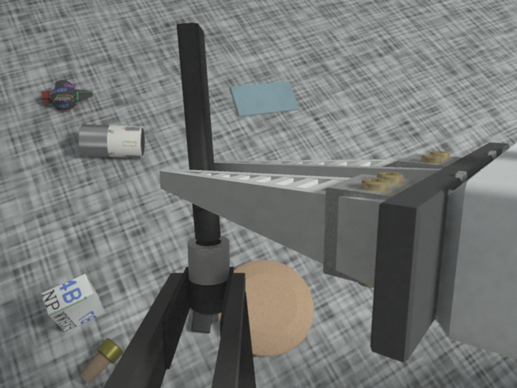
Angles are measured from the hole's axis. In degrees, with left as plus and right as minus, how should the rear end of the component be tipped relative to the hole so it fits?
-3°
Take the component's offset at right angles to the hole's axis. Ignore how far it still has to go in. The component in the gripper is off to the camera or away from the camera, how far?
To the camera, 7 mm.
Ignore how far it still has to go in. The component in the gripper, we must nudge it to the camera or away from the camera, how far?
Away from the camera, 7 mm.
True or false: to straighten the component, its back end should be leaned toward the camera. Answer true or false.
true
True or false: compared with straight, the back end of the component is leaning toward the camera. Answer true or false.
false
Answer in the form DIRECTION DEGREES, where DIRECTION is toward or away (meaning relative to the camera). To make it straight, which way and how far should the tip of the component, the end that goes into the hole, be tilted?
away 3
